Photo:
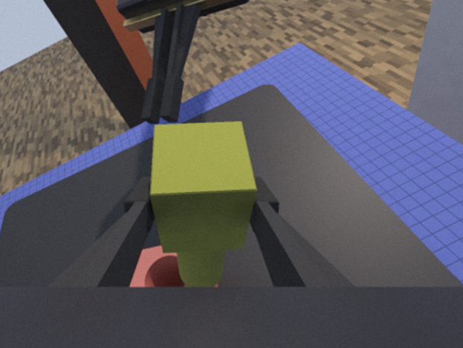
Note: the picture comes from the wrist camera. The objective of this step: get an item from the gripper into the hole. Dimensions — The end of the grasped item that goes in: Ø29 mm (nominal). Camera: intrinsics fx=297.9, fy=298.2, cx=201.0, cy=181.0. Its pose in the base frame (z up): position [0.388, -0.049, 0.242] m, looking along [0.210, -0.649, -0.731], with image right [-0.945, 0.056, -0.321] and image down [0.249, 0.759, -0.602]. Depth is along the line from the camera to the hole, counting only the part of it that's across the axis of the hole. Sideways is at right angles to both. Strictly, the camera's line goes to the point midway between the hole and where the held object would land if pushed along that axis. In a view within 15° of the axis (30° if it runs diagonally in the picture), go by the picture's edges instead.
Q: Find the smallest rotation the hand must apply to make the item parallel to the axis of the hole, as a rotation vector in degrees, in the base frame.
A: [2, 19, 0]
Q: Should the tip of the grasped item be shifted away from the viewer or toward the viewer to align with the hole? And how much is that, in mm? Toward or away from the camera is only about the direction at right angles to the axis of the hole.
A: 20 mm away
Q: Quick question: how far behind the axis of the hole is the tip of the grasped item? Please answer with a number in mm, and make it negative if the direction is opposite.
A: -20
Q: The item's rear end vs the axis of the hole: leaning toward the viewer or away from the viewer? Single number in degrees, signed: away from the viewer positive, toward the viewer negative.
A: -13.3
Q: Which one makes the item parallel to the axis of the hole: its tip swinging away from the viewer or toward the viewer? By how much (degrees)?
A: 13.3° toward
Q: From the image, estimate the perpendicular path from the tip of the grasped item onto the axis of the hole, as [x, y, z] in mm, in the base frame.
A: [28.4, -1.9, 0.0]
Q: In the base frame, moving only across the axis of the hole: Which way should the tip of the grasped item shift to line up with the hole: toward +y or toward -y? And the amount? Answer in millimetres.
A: 2 mm -y
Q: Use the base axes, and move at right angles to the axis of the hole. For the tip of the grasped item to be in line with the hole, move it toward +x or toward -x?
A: +x
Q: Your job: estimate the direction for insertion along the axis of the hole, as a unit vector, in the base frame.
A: [0.00, 0.00, -1.00]
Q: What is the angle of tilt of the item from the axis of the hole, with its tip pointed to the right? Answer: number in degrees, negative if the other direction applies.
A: -13.3
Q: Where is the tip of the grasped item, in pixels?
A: (201, 268)
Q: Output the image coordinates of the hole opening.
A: (165, 277)
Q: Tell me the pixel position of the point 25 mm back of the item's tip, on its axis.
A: (201, 251)
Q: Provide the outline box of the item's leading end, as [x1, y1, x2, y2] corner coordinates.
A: [179, 248, 222, 290]
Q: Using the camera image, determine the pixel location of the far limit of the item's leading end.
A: (187, 253)
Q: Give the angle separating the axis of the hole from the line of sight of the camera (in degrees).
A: 33.1
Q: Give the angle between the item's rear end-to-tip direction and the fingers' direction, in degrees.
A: 55.2
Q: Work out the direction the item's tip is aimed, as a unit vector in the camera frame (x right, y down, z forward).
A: [0.00, 0.63, 0.78]
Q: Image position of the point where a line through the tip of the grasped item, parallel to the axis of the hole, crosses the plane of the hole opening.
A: (204, 272)
